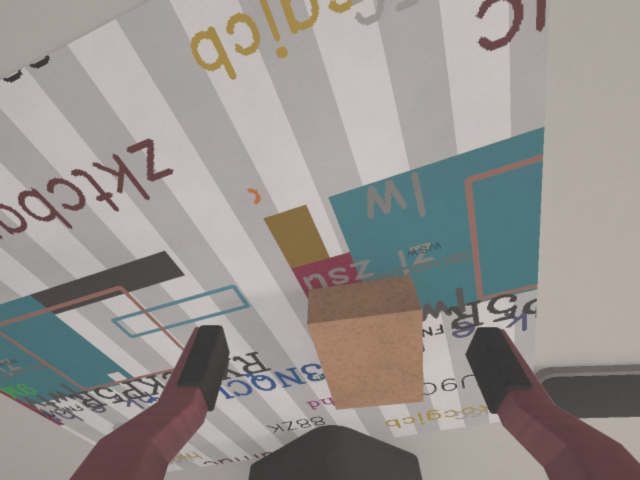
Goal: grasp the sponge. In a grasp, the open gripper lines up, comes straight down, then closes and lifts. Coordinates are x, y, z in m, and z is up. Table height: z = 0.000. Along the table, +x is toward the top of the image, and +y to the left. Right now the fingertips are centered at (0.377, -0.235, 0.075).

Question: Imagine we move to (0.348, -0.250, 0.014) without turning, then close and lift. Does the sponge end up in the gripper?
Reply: No
